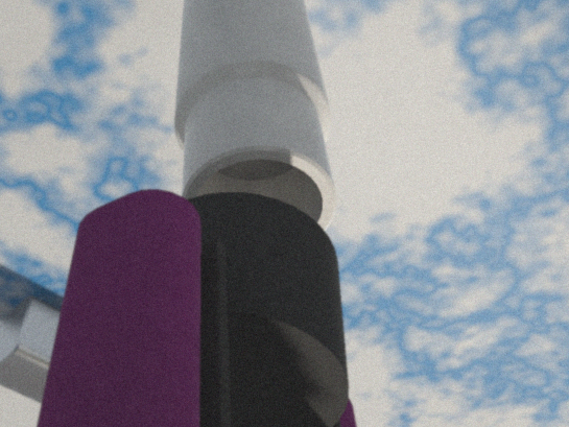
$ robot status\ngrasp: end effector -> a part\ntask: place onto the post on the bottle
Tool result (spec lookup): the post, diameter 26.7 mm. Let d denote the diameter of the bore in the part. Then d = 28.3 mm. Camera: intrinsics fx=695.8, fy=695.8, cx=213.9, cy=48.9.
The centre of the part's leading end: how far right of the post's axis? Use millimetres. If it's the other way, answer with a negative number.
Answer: -3.9

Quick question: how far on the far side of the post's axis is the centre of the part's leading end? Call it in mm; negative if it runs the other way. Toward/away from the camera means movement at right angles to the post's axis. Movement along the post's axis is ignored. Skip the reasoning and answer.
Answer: +2.3

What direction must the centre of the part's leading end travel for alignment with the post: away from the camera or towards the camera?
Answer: Towards

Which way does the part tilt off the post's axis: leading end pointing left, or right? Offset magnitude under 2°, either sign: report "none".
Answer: Right

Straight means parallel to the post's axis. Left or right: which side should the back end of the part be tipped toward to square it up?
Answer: Right

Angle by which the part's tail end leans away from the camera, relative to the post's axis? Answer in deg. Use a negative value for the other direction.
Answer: -1

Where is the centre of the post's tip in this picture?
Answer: x=258, y=208

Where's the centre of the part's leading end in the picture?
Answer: x=238, y=264

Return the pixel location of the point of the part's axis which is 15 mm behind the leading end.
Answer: x=232, y=346

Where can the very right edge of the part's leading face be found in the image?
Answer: x=338, y=266

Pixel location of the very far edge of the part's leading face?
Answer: x=242, y=328

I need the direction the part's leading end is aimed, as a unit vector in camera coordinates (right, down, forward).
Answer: [0.08, -0.52, 0.85]

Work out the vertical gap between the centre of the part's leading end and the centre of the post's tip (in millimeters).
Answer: 10.0

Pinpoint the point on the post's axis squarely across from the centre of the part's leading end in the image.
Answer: x=262, y=253

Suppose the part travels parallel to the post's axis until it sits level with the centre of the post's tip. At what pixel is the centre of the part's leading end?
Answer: x=236, y=218

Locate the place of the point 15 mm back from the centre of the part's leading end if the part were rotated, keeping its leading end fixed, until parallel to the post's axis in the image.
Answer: x=241, y=347
